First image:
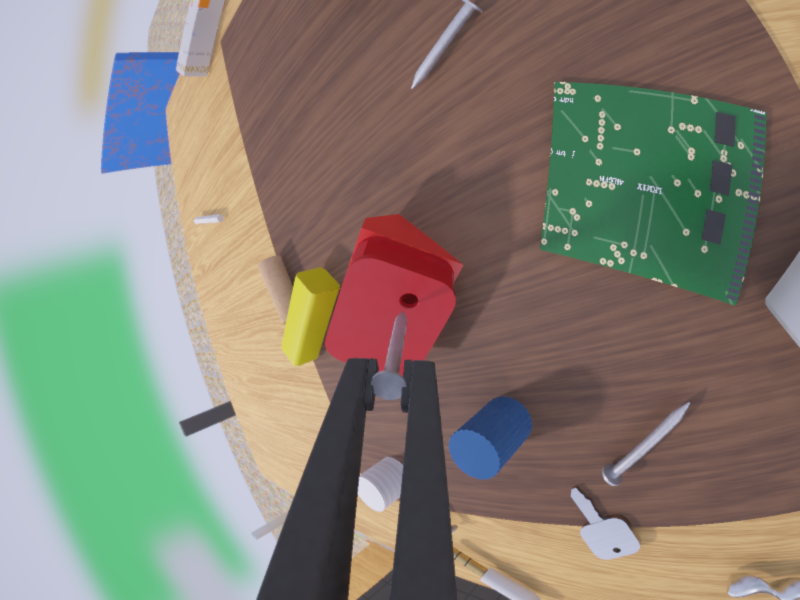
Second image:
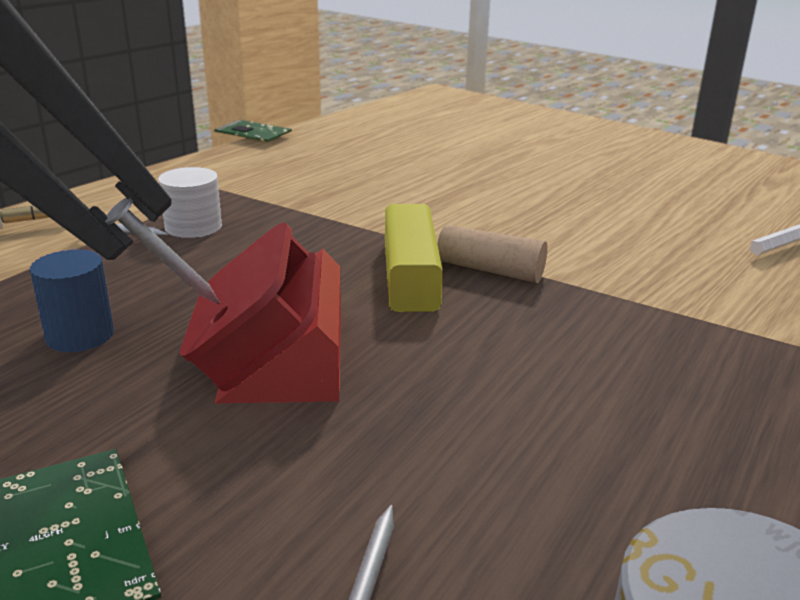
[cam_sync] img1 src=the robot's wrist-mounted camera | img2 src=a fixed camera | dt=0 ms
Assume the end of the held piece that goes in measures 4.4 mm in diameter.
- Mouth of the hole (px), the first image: (409, 301)
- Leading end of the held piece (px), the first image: (403, 311)
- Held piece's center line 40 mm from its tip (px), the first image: (389, 382)
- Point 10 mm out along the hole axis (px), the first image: (407, 318)
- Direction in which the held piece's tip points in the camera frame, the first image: [0.10, -0.45, 0.89]
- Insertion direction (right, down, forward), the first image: [0.09, -0.59, 0.80]
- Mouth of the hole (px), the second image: (219, 314)
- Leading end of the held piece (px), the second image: (219, 303)
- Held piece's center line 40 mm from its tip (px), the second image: (122, 214)
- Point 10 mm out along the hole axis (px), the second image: (195, 292)
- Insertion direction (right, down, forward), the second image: [0.63, 0.67, 0.40]
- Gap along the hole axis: 2 mm
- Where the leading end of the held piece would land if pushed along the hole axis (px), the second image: (222, 307)
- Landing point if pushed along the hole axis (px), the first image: (403, 308)
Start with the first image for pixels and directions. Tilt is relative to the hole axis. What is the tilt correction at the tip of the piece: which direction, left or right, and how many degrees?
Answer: Left, 1.5°
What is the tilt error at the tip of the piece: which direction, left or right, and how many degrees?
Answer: Right, 1.5°
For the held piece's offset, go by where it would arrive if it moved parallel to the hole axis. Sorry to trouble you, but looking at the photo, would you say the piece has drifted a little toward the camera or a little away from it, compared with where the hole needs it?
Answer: away
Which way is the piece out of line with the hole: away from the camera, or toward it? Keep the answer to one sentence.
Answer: It is out of line away from the camera.
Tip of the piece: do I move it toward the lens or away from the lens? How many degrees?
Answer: Toward the lens, 8.9°
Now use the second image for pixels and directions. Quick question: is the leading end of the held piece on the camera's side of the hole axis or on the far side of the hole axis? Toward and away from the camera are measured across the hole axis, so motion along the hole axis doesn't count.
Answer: Far side
